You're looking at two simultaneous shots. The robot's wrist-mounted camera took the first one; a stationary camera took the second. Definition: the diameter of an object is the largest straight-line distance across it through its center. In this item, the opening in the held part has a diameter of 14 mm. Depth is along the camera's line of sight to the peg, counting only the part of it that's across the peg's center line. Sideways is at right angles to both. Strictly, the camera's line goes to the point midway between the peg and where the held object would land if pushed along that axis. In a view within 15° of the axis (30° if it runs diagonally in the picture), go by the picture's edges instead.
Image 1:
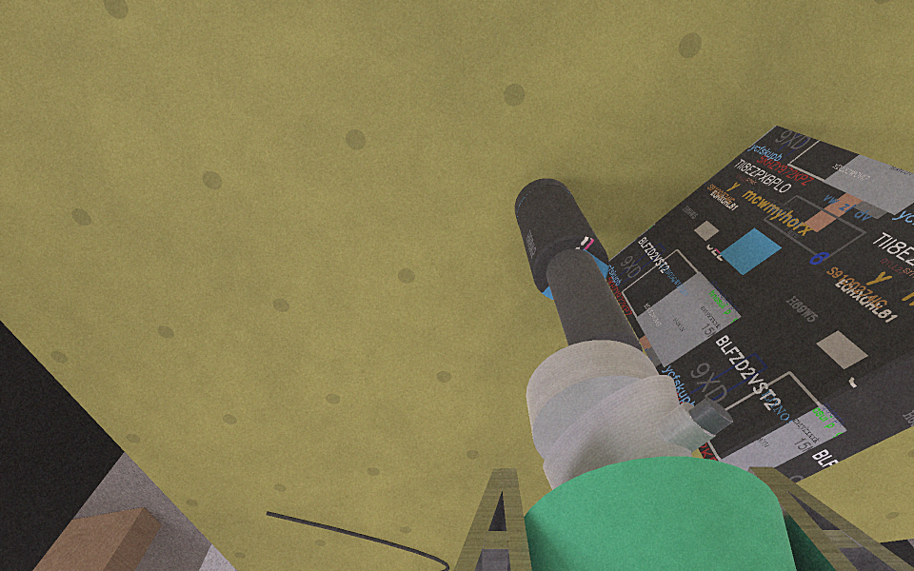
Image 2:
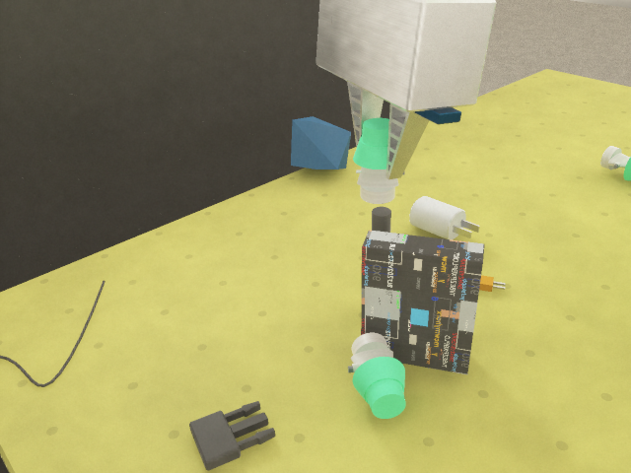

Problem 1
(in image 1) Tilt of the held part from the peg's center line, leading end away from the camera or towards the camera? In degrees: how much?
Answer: 0 deg

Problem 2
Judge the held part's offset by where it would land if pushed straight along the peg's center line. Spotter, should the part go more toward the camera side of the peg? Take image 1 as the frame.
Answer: No

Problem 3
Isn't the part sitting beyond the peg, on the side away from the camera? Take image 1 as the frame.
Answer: No

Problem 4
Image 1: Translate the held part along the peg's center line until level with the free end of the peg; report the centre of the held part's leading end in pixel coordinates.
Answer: (579, 358)

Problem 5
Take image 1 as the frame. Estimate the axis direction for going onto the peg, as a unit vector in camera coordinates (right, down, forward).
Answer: [0.01, -0.52, 0.86]

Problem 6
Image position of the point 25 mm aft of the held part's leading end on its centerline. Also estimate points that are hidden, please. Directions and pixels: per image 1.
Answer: (637, 525)

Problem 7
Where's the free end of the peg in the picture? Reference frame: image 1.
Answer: (608, 358)

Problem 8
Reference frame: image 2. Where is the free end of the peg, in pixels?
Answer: (381, 211)

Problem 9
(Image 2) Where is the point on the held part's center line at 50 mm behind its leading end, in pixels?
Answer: (379, 125)

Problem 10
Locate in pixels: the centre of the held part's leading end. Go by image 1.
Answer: (590, 390)

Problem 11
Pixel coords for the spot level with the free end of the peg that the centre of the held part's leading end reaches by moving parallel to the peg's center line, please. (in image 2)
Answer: (377, 207)

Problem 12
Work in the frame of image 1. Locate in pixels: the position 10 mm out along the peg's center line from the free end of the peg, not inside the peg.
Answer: (624, 395)

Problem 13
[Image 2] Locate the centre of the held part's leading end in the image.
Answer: (377, 195)

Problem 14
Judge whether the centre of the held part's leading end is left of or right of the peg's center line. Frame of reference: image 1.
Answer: Left

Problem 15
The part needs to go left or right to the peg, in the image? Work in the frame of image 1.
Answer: Right

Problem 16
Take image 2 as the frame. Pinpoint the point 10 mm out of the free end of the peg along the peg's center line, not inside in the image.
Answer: (381, 198)

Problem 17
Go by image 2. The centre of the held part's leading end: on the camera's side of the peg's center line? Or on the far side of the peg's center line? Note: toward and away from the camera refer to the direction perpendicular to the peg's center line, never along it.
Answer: Far side

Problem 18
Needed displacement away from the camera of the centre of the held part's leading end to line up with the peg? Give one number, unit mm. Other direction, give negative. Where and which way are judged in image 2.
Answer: -4.7
